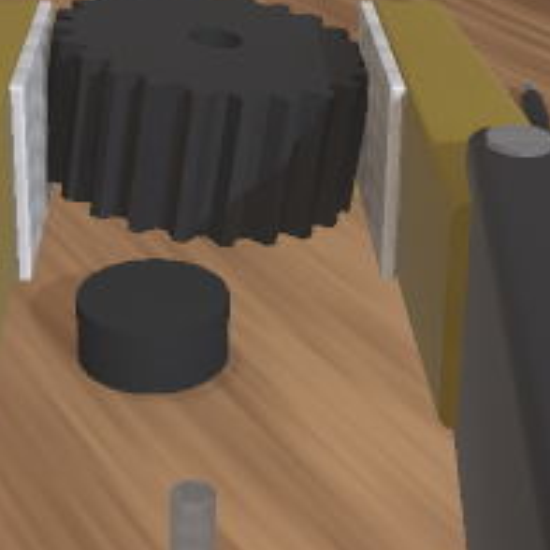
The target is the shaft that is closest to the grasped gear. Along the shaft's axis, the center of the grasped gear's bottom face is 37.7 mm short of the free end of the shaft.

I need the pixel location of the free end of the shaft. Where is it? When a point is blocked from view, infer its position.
(192, 491)

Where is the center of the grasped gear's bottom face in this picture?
(196, 172)

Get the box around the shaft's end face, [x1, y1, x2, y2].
[173, 479, 212, 503]

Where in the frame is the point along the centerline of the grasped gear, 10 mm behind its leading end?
(209, 77)

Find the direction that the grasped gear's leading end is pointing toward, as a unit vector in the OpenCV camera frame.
[-0.13, 0.94, 0.33]

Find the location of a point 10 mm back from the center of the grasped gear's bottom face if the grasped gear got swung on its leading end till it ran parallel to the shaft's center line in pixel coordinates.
(196, 76)

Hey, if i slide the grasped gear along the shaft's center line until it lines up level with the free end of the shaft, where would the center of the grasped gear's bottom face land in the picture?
(196, 495)

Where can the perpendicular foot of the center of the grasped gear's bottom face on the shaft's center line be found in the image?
(192, 168)

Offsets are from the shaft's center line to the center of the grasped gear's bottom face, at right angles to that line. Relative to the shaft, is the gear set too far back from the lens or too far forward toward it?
Too far forward toward the lens, 0.8 mm.

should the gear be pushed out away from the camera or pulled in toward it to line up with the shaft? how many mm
pushed out away from the camera, 0.8 mm

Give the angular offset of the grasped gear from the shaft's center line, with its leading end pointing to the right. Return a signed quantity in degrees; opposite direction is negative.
-8

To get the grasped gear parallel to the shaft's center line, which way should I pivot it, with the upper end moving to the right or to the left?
left
